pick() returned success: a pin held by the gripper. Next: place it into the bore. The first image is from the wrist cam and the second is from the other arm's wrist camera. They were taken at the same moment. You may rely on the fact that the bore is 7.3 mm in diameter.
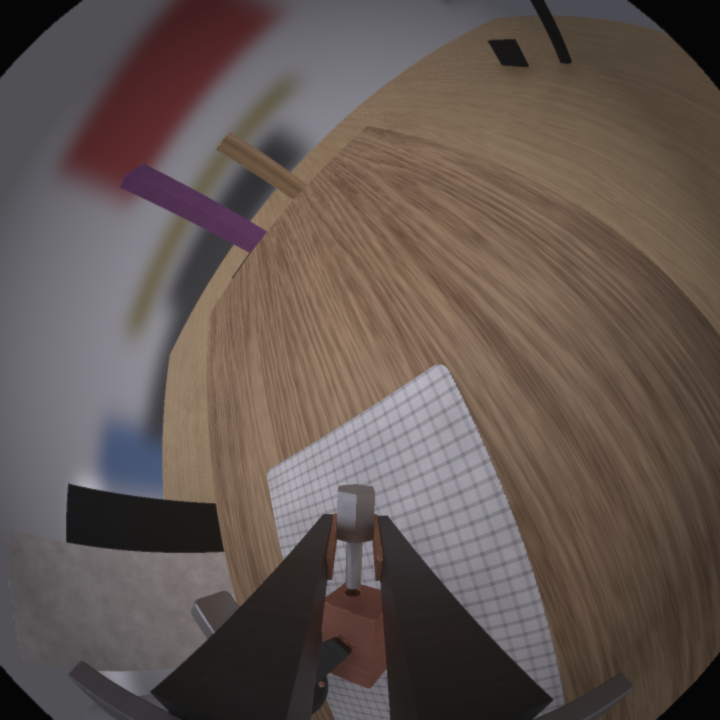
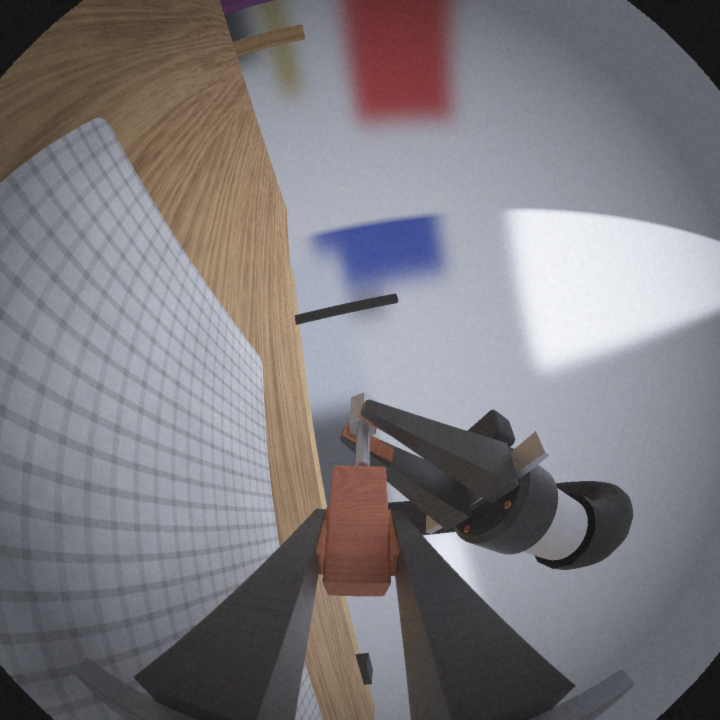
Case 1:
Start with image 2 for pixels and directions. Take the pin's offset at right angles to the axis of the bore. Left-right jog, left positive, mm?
4.4 mm
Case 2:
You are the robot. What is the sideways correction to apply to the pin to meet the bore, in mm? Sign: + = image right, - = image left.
-4.4 mm
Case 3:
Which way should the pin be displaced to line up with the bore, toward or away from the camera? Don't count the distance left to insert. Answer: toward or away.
toward
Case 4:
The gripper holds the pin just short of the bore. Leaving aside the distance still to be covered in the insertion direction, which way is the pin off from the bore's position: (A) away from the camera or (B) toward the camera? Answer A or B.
A
